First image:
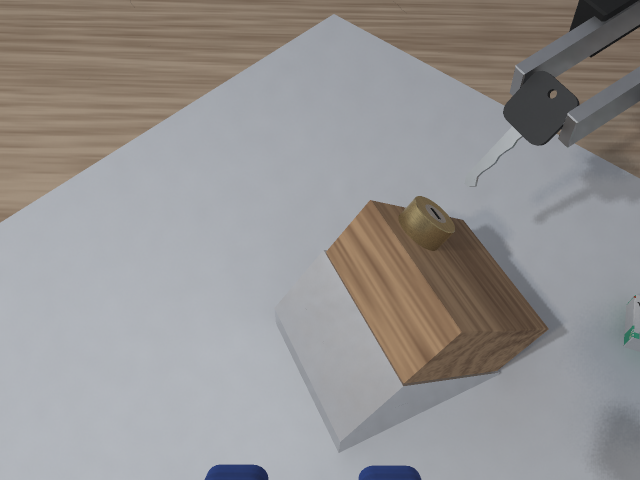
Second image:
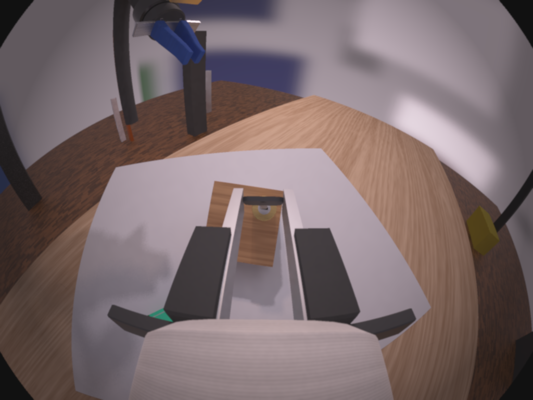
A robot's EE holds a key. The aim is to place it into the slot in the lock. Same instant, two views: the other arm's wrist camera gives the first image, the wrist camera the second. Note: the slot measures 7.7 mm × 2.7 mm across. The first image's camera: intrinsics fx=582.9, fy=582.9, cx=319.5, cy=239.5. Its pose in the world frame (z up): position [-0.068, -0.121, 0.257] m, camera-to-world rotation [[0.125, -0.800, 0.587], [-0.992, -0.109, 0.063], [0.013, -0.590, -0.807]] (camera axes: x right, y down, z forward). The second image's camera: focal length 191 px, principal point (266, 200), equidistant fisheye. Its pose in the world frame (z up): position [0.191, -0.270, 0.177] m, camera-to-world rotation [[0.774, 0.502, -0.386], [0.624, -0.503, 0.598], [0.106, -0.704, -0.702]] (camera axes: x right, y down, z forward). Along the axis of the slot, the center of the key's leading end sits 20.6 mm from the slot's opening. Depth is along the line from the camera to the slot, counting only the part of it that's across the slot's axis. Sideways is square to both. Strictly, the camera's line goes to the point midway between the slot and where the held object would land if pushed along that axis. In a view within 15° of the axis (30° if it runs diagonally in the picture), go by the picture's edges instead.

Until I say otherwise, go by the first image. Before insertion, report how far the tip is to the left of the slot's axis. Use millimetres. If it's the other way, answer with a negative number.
-1.7
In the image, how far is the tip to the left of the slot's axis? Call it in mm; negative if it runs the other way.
-1.7
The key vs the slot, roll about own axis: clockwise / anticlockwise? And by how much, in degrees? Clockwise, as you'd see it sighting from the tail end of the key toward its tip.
Unclear from this view: probably between 13.0 degrees clockwise and 20.0 degrees anticlockwise. A closer look or another angle would help.
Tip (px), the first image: (466, 185)
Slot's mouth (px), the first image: (435, 213)
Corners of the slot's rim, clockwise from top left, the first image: (429, 207), (432, 208), (441, 219), (438, 219)
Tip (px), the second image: (263, 207)
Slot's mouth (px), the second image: (264, 208)
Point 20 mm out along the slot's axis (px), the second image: (264, 206)
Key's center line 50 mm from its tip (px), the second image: (263, 200)
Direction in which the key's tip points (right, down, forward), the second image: [-0.02, 0.13, 0.99]
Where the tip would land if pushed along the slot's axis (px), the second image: (263, 209)
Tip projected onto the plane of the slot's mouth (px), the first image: (438, 215)
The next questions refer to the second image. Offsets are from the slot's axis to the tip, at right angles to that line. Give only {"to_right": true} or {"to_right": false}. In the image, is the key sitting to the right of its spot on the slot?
{"to_right": false}
